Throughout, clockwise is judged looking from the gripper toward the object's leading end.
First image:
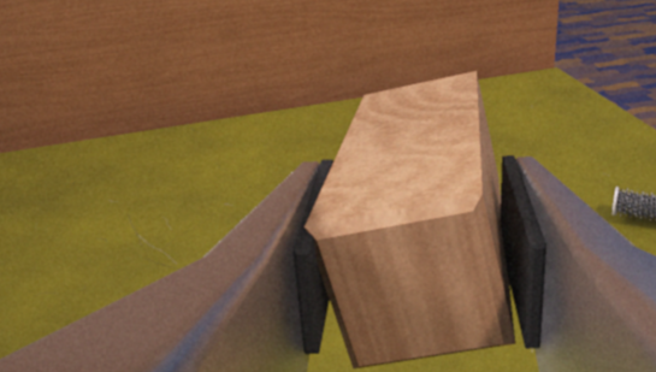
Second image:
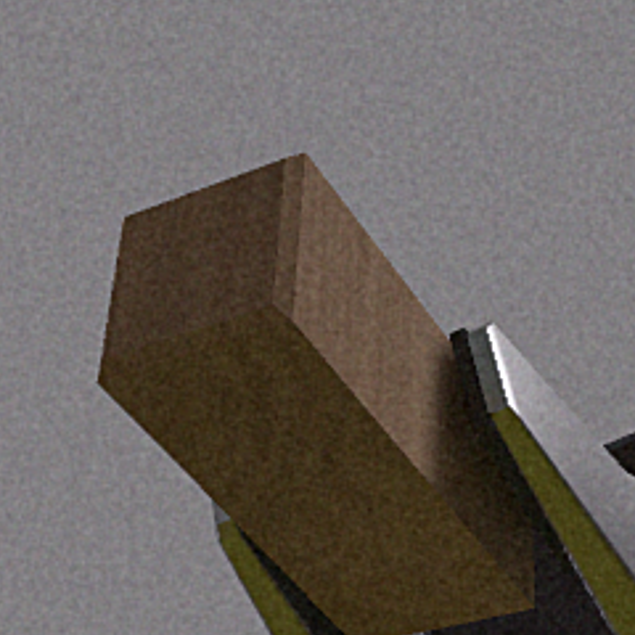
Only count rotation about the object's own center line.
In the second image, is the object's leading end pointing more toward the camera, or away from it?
toward

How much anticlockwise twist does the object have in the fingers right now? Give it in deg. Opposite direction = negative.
12.3

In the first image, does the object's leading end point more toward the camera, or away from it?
away
